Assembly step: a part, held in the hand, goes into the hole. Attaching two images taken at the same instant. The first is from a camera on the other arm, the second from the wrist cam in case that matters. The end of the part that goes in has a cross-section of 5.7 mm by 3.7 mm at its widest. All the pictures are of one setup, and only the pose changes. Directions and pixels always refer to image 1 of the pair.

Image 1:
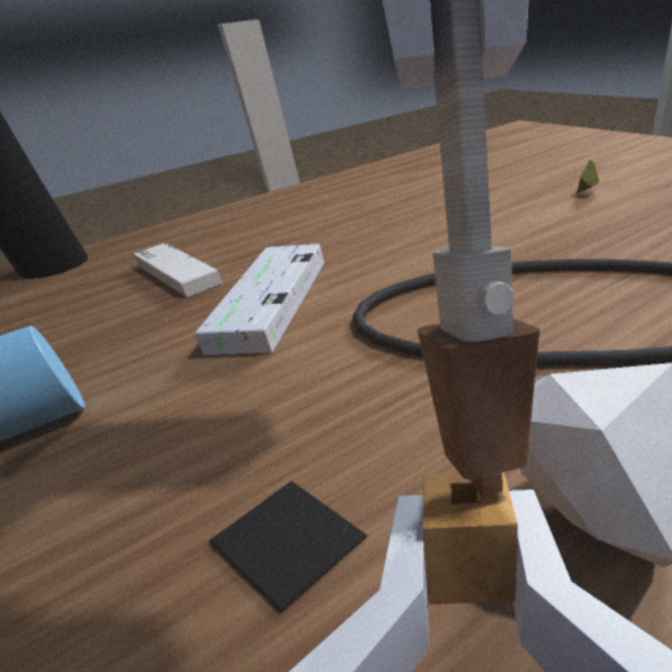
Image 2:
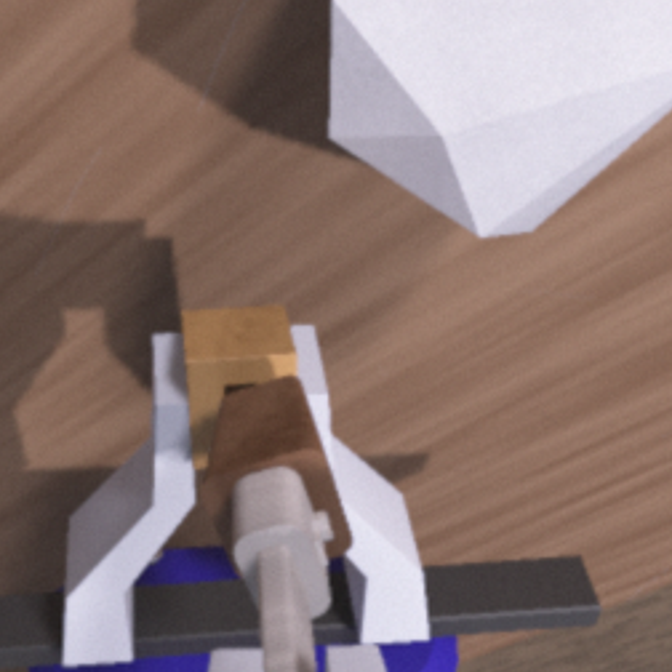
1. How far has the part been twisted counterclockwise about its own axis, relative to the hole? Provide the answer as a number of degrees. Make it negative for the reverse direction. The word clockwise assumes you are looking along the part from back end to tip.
+18

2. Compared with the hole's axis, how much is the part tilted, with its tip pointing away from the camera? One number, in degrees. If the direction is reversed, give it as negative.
0
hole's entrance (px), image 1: (464, 492)
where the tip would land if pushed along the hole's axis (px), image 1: (486, 489)
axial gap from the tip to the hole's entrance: 0.5 mm

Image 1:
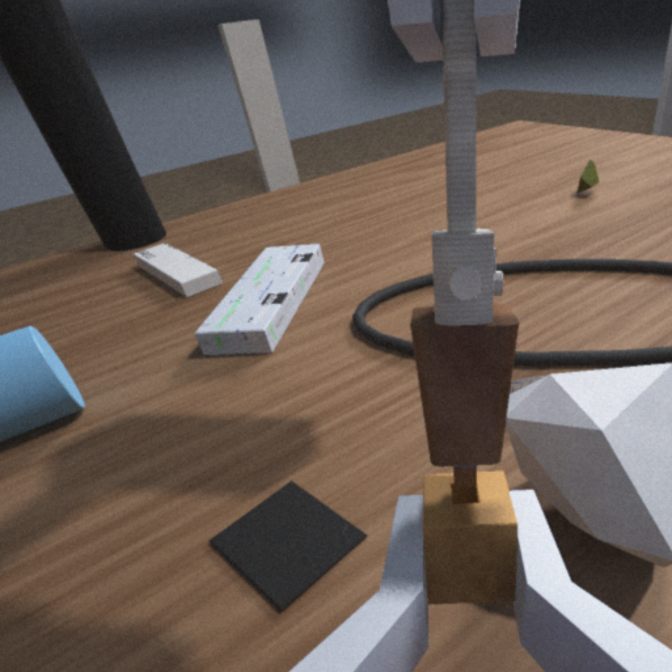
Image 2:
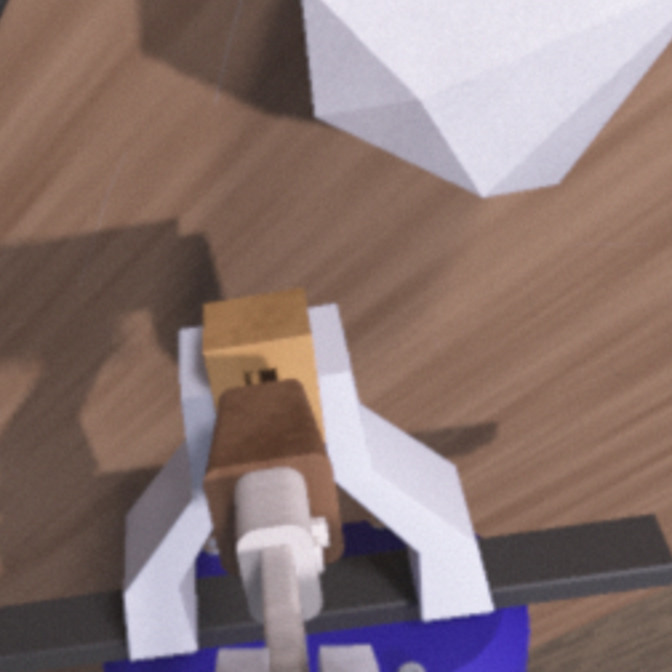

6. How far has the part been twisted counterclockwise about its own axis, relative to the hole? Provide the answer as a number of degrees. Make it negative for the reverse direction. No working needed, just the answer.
0

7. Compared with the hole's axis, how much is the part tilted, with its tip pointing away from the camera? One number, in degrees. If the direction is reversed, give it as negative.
0
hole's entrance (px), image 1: (464, 492)
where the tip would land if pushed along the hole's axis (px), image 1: (464, 492)
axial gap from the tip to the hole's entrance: 2.8 mm

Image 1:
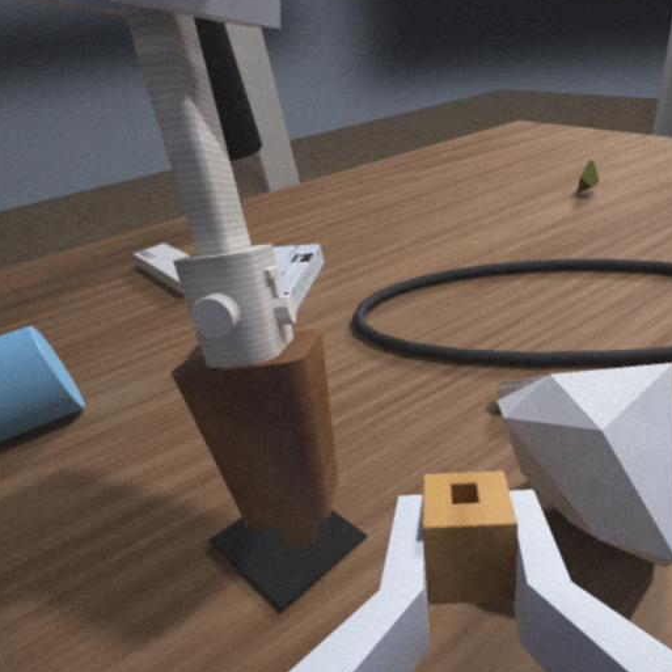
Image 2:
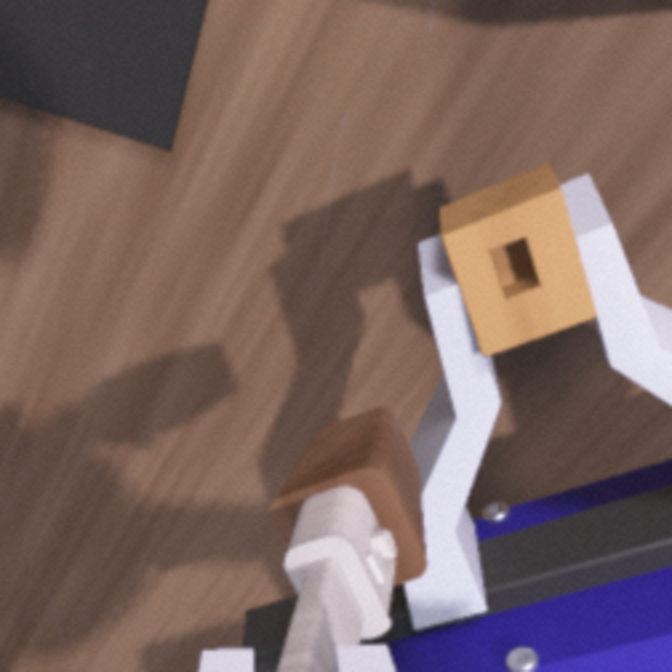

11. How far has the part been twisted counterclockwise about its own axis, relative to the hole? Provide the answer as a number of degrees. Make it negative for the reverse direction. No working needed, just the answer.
+2
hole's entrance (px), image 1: (464, 492)
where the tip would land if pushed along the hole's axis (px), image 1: (307, 549)
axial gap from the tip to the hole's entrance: 2.7 mm

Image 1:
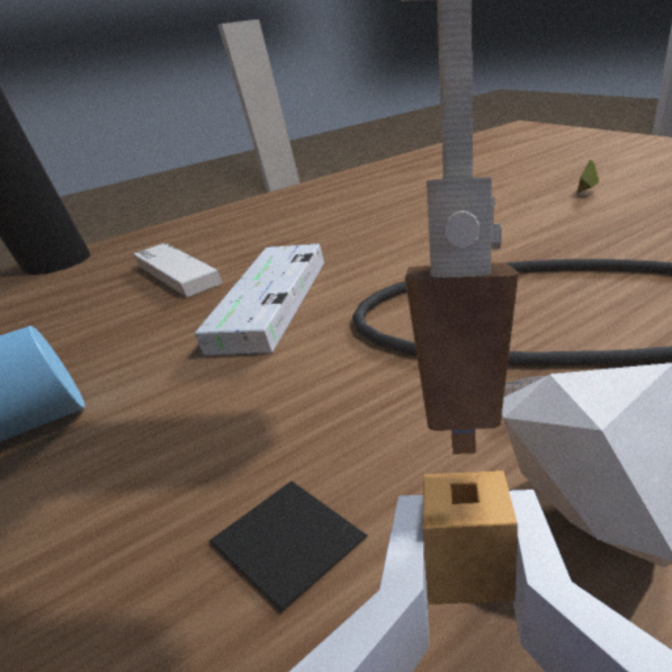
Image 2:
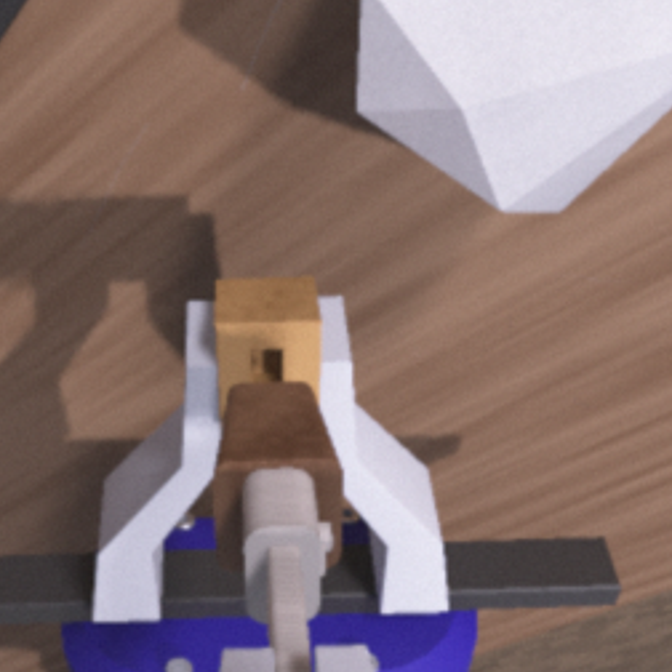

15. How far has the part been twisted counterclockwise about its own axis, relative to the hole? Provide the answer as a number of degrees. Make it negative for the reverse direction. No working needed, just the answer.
0

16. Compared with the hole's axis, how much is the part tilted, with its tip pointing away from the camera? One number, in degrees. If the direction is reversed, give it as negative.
0
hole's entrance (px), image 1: (464, 492)
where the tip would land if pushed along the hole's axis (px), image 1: (464, 492)
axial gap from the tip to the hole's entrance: 8.9 mm

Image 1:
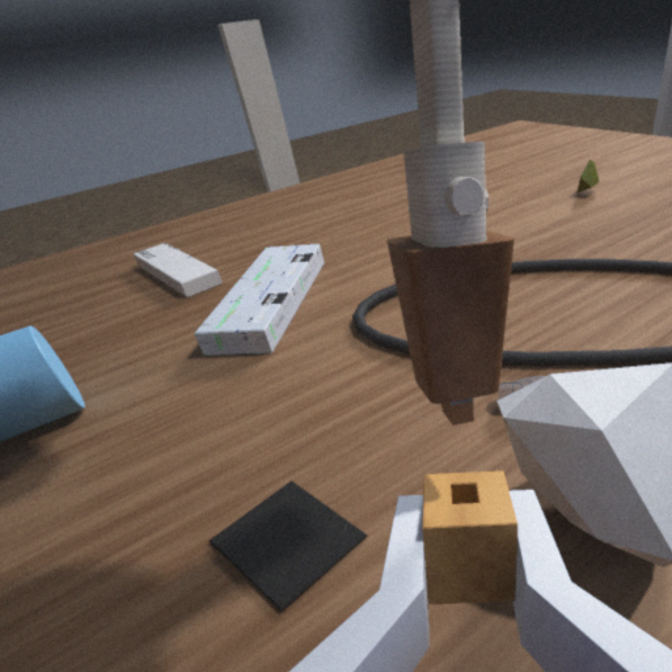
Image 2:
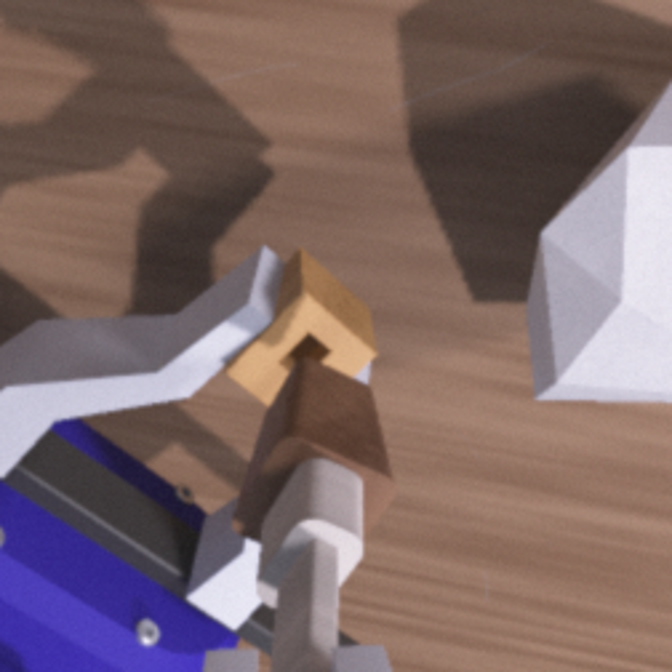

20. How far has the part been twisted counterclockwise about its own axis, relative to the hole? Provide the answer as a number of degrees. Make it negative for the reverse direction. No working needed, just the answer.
+16

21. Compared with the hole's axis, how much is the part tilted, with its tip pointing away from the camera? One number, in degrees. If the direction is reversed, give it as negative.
+4
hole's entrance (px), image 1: (464, 492)
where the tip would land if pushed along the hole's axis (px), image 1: (459, 483)
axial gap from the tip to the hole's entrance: 13.0 mm

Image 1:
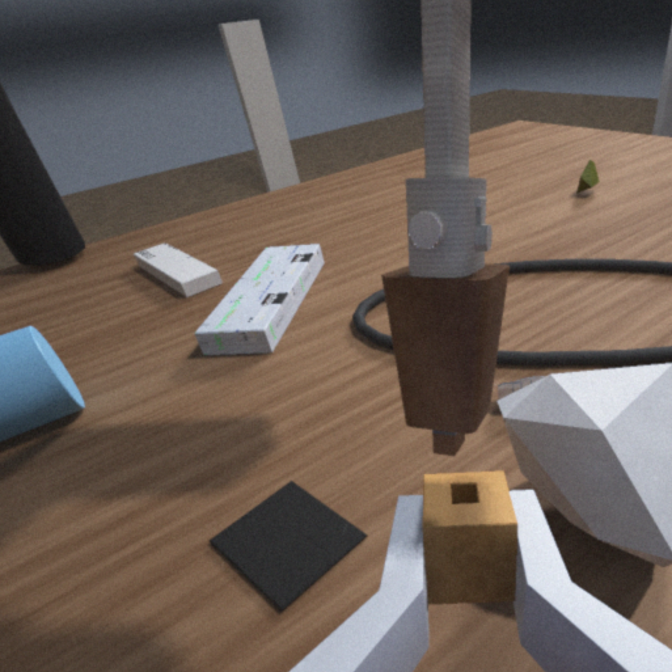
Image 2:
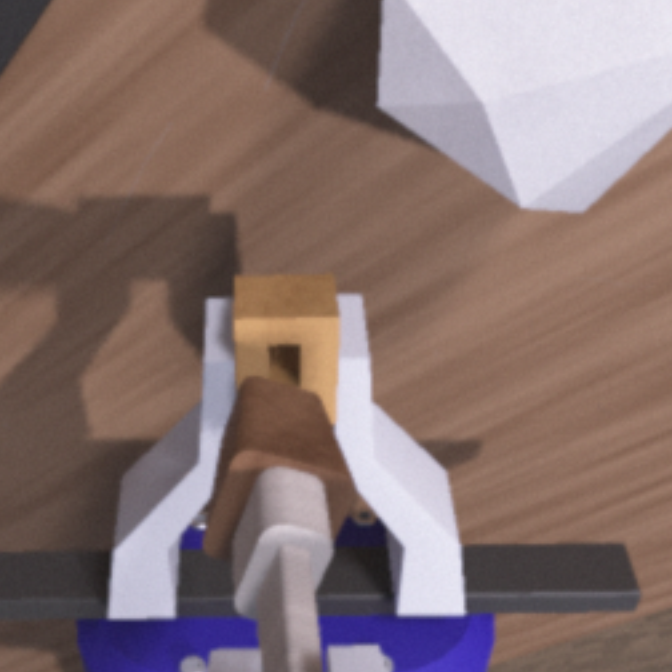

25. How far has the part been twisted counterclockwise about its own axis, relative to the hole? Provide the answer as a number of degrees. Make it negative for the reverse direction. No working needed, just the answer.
-19

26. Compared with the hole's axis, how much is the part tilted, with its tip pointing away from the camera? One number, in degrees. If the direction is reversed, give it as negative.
+1
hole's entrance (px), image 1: (464, 492)
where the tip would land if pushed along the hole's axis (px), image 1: (451, 495)
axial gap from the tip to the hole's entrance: 9.1 mm
